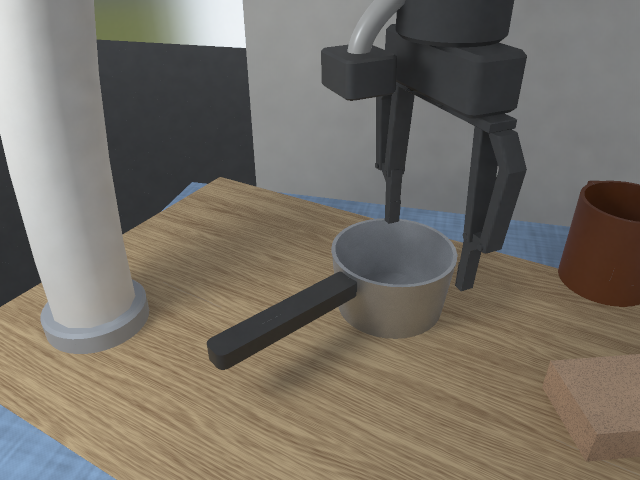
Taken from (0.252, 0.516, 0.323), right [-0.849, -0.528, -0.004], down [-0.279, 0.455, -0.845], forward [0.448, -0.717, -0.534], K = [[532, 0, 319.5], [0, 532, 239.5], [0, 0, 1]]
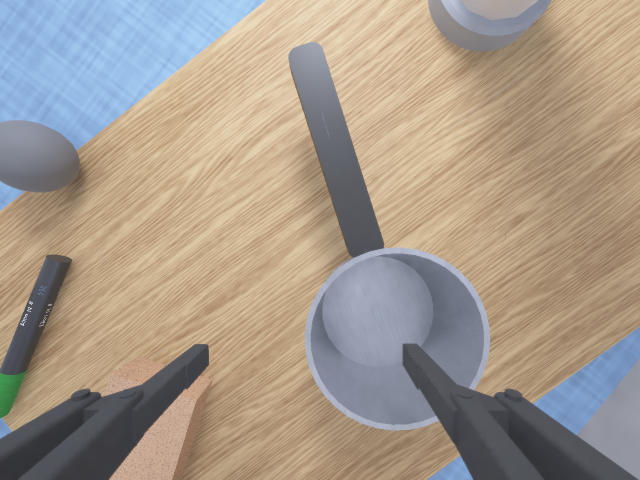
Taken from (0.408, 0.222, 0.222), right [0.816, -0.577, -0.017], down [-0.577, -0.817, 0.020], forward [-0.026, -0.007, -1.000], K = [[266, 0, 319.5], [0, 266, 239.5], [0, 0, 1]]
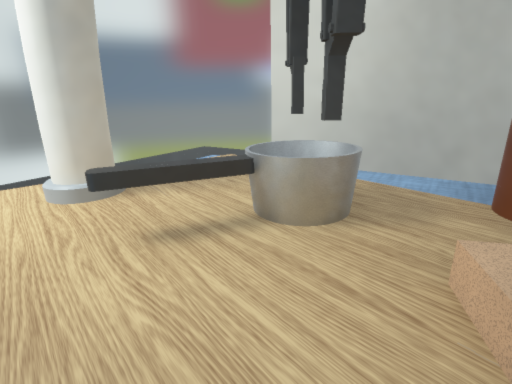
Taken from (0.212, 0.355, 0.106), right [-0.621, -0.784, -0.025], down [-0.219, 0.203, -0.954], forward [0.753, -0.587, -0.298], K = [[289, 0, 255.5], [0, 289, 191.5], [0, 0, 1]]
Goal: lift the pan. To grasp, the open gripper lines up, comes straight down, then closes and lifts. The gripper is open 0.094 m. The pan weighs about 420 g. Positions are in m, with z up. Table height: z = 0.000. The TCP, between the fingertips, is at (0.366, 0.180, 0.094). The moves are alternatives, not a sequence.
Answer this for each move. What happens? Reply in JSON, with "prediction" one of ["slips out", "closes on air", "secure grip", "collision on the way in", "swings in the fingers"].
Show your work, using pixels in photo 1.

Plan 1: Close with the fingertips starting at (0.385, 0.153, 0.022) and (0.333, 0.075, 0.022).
Open fingertips: (408, 296) and (491, 271)
Their height above the table: 0.022 m
Way in: clear.
The fingers overlap it by 0.039 m from their tips.
Width at the pads: 0.012 m
Once gripped, the pads press on it about 20° from head-on.
Weight: about 420 g
Center of mass: (383, 286), 0.059 m horizontally from the middle of where it's gripped
That's more twist than the pads can resist.
Answer: {"prediction": "swings in the fingers"}

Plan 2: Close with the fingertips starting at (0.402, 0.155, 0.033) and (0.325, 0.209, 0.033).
Open fingertips: (391, 282) and (452, 350)
Their height above the table: 0.033 m
Way in: clear.
The fingers overlap it by 0.029 m from their tips.
Width at the pads: 0.006 m
Once gripped, the pads press on it about 5° from head-on.
Weight: about 420 g
Center of mass: (383, 286), 0.049 m horizontally from the middle of where it's gripped
The pads can hold that.
Answer: {"prediction": "secure grip"}

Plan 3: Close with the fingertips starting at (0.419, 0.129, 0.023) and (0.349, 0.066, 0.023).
Open fingertips: (386, 271) and (478, 261)
Their height above the table: 0.023 m
Way in: clear.
The fingers overlap it by 0.039 m from their tips.
Width at the pads: 0.011 m
Once gripped, the pads press on it about 30° from head-on.
Weight: about 420 g
Center of mass: (383, 286), 0.062 m horizontally from the middle of where it's gripped
That's more twist than the pads can resist.
Answer: {"prediction": "swings in the fingers"}
